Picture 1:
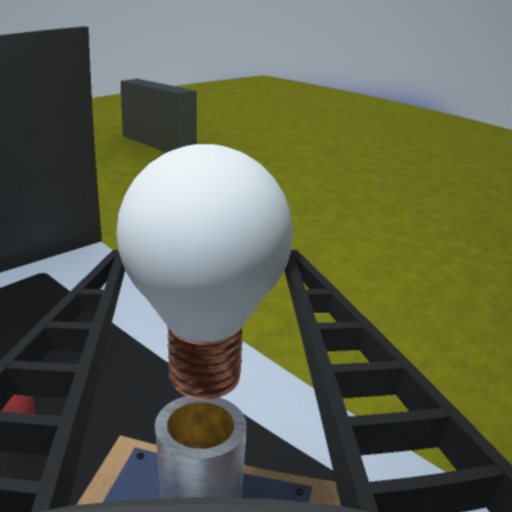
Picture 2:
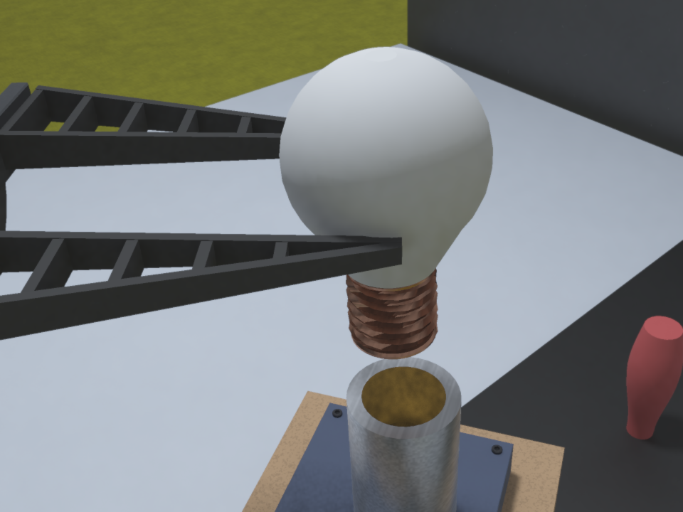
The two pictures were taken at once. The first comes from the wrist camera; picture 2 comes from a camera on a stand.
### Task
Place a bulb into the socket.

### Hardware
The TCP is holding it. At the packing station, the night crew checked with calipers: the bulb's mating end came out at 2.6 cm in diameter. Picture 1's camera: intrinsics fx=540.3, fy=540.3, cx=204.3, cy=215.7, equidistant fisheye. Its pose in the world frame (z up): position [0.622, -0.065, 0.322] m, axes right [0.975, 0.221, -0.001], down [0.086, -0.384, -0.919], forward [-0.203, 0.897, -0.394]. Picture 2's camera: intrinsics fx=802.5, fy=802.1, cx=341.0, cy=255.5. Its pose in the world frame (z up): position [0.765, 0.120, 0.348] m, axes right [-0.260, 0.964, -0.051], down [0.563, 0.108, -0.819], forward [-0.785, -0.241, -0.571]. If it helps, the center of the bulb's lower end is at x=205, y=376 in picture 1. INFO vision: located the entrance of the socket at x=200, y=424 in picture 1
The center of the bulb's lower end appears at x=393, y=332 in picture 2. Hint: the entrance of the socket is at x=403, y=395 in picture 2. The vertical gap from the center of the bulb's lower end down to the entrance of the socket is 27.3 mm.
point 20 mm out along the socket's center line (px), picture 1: x=200, y=387
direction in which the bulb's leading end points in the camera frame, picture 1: [0.00, 0.91, 0.41]
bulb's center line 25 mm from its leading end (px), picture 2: x=390, y=262
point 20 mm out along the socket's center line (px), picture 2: x=403, y=347
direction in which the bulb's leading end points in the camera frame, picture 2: [0.07, 0.82, 0.57]
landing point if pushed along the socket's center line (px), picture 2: x=394, y=399
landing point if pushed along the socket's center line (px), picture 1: x=205, y=429
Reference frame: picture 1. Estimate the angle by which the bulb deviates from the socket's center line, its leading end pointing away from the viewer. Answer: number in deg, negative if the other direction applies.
1.2
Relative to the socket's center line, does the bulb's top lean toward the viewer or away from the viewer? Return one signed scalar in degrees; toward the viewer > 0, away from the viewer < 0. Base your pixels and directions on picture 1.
1.2
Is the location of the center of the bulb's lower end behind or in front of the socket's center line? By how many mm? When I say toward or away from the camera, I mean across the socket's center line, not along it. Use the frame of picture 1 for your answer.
2.8 mm in front
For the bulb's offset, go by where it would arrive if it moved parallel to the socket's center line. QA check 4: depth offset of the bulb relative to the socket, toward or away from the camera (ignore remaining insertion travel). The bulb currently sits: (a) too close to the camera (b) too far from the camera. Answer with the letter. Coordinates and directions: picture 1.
a
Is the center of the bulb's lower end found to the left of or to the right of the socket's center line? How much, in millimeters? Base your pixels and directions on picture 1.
1.7 mm right
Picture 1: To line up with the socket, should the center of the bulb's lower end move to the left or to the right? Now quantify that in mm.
1.7 mm left
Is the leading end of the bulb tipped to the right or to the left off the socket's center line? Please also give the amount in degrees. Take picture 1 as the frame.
0.1° right
